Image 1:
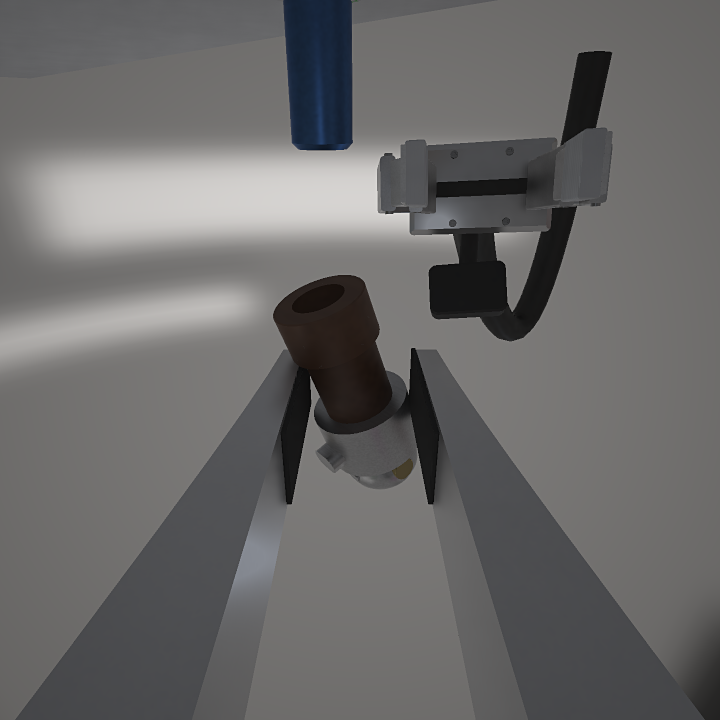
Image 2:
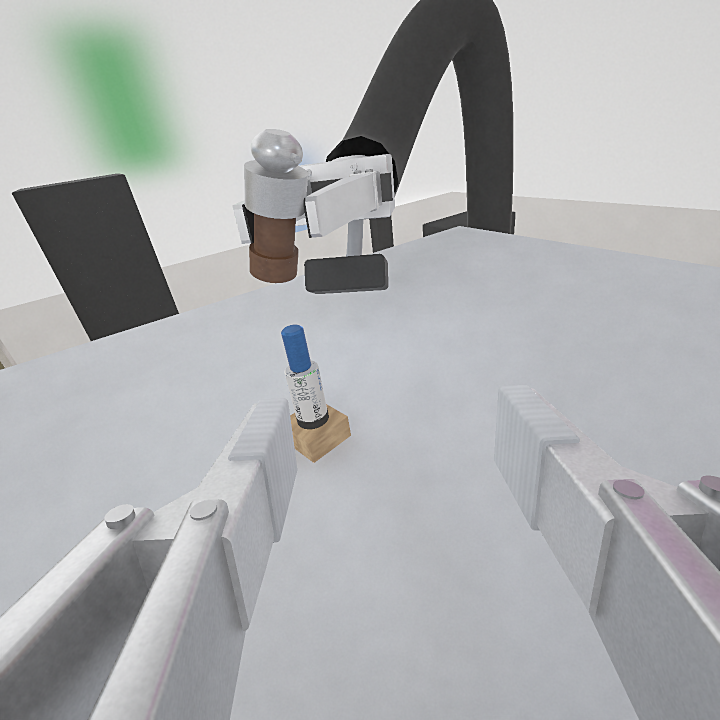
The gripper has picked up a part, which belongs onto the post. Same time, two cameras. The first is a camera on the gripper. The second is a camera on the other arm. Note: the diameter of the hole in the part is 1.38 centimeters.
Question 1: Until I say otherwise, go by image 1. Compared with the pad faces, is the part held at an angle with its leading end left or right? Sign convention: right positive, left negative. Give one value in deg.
-18
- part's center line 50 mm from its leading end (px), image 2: (276, 168)
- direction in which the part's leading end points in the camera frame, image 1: [-0.30, -0.79, -0.53]
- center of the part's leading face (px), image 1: (318, 298)
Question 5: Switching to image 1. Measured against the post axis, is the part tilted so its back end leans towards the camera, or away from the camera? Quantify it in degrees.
away, 5°
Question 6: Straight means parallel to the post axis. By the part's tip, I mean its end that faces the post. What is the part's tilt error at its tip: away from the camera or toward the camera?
The tip is off by 5° toward the camera.
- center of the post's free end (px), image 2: (291, 328)
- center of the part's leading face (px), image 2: (273, 271)
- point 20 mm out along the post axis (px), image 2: (283, 295)
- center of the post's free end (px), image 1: (322, 149)
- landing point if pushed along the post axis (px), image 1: (311, 149)
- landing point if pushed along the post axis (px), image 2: (287, 329)
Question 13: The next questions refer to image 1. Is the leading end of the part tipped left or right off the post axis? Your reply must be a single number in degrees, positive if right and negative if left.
-18
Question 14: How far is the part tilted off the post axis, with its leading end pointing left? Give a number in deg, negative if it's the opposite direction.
+18
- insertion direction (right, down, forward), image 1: [0.00, -0.89, -0.46]
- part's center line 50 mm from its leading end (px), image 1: (376, 441)
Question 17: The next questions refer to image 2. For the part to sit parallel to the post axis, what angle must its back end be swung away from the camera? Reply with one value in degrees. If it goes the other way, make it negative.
+13
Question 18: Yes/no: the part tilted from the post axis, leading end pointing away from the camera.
yes
